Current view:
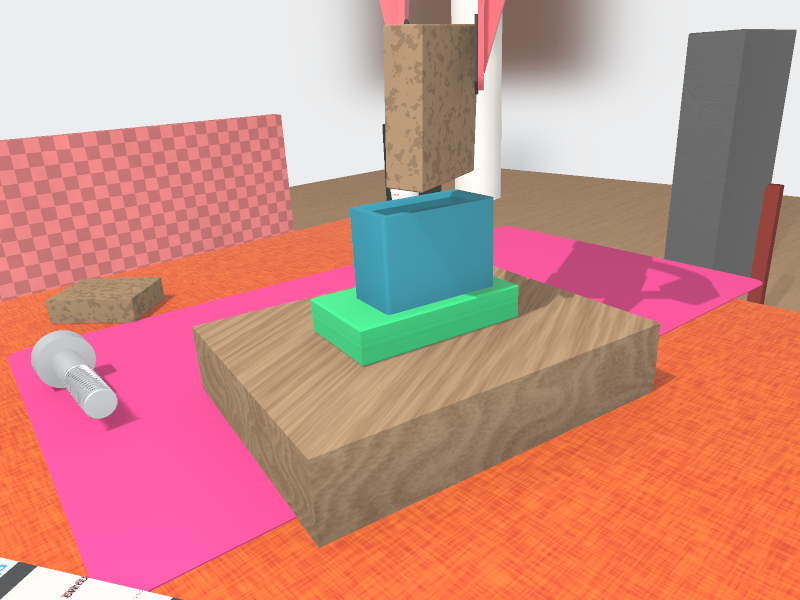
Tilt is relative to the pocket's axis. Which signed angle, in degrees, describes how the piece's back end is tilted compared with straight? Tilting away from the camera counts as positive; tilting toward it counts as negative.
-3°
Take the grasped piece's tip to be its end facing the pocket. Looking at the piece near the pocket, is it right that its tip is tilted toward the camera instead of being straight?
No
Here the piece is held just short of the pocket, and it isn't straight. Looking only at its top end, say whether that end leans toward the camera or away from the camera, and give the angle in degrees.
Toward the camera, 3°
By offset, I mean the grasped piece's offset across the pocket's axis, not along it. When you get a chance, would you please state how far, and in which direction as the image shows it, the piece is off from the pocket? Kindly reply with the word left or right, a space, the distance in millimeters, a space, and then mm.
right 5.0 mm
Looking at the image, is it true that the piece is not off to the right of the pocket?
No
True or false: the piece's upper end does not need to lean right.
true
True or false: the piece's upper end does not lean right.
false
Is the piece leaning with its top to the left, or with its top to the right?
Top to the right
